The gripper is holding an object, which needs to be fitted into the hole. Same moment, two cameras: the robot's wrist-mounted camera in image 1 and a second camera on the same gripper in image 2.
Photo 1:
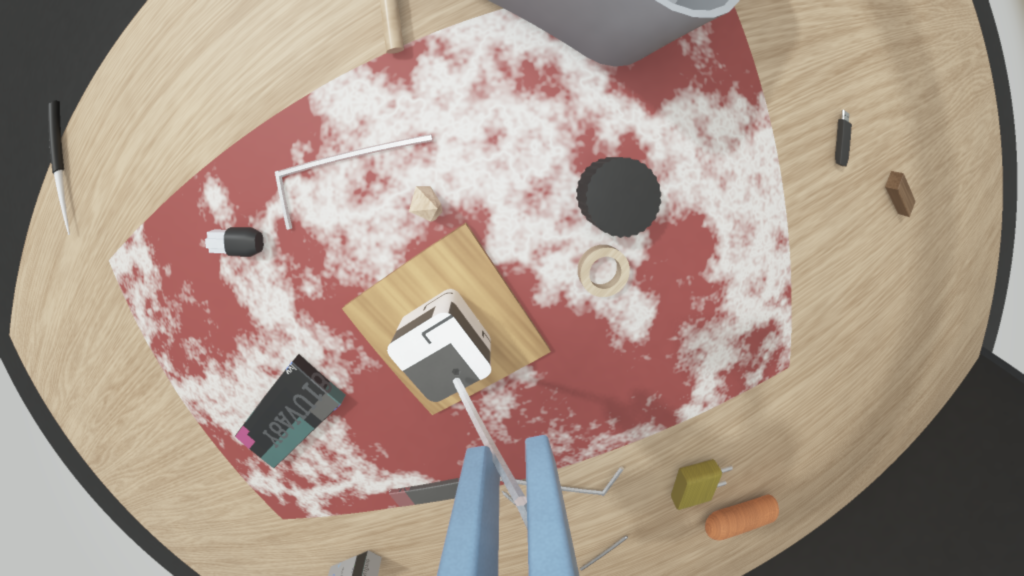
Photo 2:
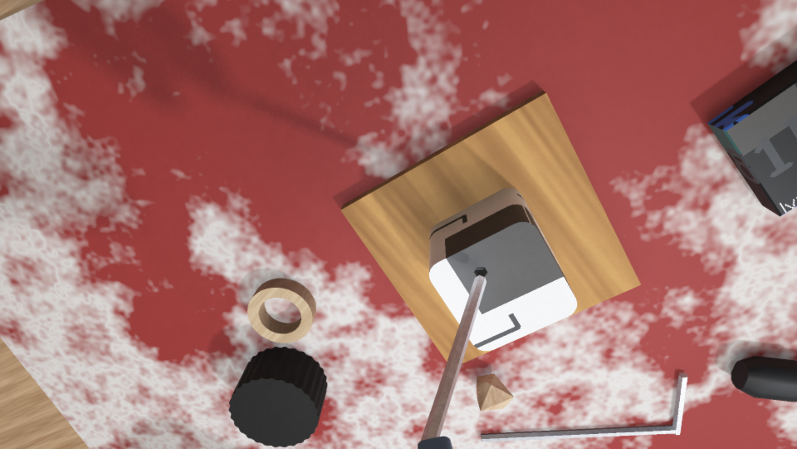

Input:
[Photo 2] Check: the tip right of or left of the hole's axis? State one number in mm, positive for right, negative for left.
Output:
-0.4
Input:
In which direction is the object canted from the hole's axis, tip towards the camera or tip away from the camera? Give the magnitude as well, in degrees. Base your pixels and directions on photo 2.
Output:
Towards, 6.6 degrees
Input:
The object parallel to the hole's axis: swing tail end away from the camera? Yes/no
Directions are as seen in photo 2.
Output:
No
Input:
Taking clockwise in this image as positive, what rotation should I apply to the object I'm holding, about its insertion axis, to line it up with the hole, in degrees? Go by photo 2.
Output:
-16.7°
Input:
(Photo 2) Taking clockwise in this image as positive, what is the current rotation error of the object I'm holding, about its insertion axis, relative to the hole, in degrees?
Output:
+16.7°
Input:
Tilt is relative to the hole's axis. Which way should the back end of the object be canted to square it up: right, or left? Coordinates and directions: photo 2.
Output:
It should be canted right.
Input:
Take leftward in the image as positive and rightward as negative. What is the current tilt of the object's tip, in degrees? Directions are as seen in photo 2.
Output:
-17.5°
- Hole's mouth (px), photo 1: (456, 372)
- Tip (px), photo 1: (456, 381)
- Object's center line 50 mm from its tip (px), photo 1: (487, 440)
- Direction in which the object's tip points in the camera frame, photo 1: [-0.32, -0.15, 0.93]
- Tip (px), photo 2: (480, 279)
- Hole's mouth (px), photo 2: (480, 272)
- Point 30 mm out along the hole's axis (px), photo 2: (491, 331)
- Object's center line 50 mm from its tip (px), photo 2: (434, 424)
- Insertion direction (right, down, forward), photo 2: [0.06, -0.41, 0.91]
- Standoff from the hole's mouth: 5.9 mm
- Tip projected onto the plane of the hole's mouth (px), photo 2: (479, 269)
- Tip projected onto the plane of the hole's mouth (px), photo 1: (457, 373)
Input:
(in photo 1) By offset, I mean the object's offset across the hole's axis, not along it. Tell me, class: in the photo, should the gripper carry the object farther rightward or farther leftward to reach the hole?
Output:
It should carry it farther leftward.
